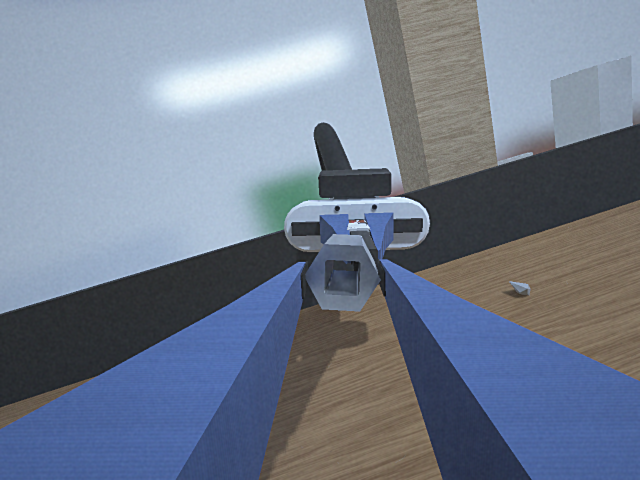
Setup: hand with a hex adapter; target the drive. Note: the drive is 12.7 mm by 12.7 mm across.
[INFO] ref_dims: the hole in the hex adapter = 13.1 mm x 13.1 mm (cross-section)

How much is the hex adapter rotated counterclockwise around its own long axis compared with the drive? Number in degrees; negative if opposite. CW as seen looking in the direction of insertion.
-4.1

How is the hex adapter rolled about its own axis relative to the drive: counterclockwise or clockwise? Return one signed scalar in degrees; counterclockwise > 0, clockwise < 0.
-4.1

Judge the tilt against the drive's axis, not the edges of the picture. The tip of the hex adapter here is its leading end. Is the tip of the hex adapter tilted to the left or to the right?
The tip is tilted to the right.

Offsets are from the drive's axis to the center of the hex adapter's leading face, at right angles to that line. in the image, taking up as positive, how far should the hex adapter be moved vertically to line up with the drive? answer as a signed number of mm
-1.8 mm

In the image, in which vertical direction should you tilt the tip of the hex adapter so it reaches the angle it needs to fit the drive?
Up
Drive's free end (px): [365, 261]
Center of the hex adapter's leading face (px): [346, 258]
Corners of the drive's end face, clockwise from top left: [353, 249], [377, 248], [378, 272], [354, 273]
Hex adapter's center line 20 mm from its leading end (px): [344, 264]
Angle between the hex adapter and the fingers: 6.1 degrees
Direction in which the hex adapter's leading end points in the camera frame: [0.08, -0.11, 0.99]
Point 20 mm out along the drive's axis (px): [369, 271]
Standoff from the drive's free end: 1.6 mm
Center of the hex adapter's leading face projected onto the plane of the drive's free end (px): [346, 257]
